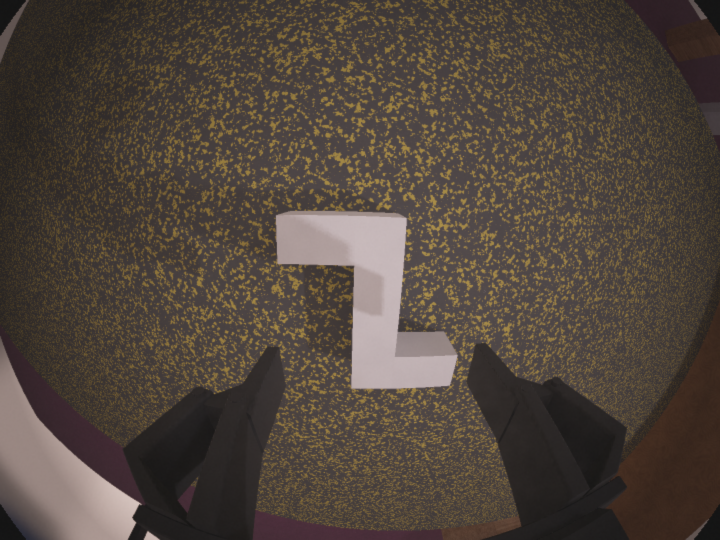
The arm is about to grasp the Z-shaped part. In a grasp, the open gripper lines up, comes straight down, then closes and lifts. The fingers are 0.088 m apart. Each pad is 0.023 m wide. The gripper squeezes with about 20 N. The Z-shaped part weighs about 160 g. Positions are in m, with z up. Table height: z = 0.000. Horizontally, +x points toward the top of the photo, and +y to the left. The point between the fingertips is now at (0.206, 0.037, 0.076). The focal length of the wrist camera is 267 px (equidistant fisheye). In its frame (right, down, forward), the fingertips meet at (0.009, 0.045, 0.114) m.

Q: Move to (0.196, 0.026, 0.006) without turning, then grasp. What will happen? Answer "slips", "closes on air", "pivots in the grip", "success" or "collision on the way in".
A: success

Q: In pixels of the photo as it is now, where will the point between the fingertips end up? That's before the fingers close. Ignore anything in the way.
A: (386, 319)

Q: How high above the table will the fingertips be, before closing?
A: 0.006 m

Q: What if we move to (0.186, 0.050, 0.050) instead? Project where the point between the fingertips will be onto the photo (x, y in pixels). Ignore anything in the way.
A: (350, 369)

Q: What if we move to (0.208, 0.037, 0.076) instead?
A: (379, 367)

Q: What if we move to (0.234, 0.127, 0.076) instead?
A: (183, 308)

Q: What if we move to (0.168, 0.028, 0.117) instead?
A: (402, 489)
